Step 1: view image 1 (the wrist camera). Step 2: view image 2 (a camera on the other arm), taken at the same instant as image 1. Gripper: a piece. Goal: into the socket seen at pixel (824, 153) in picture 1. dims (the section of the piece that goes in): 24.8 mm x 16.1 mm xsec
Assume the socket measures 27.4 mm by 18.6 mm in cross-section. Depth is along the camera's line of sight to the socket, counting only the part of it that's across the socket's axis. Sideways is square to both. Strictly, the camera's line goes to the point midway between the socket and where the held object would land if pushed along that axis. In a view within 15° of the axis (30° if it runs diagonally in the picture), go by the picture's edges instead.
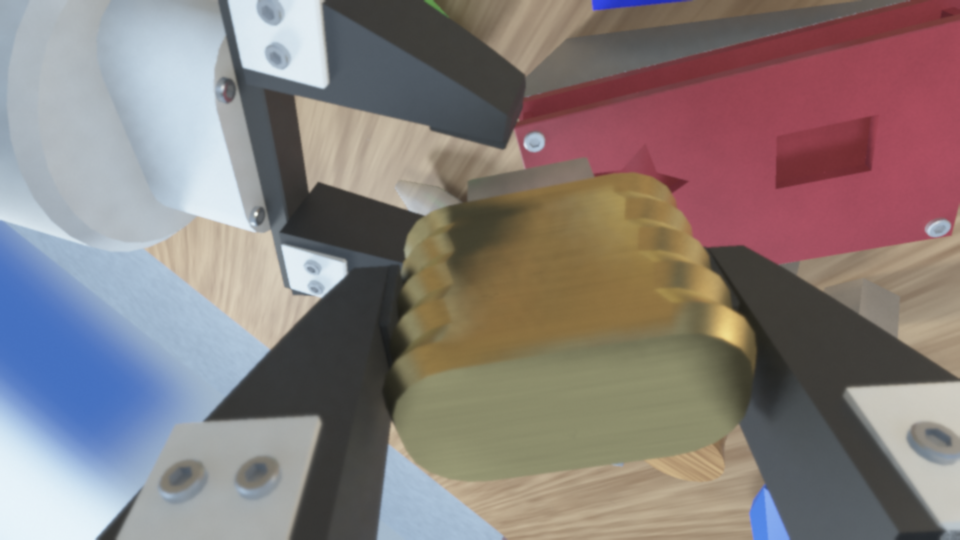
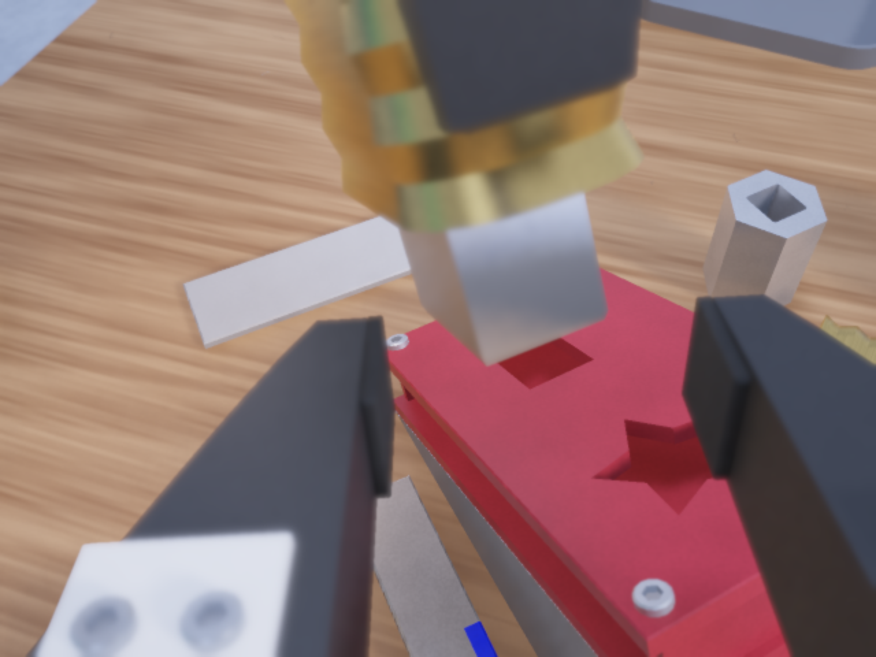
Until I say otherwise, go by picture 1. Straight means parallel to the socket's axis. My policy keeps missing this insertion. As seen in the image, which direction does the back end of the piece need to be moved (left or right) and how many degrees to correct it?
Left, 5 degrees
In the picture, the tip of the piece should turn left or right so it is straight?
right
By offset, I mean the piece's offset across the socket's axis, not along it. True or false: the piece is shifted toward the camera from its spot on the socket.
True
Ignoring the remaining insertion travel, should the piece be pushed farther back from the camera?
Yes.
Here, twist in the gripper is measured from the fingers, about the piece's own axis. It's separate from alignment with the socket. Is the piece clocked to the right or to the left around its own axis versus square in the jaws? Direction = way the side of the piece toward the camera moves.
Left
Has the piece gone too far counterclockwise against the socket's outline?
No
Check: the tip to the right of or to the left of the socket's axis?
Left
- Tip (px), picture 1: x=531, y=200
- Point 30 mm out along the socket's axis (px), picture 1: x=871, y=205
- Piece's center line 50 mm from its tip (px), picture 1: x=563, y=373
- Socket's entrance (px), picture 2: x=534, y=354
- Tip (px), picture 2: x=508, y=315
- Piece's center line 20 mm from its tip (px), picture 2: x=468, y=165
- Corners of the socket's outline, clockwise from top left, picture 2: x=480, y=349, x=539, y=323, x=594, y=359, x=529, y=389
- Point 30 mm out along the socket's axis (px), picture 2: x=511, y=249
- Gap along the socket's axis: 57.9 mm
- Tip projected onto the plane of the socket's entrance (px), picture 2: x=581, y=629
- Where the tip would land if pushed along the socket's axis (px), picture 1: x=532, y=100
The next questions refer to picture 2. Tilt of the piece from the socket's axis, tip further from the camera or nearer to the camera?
Nearer
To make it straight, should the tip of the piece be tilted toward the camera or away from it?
The tip should be tilted 5° away from the camera.
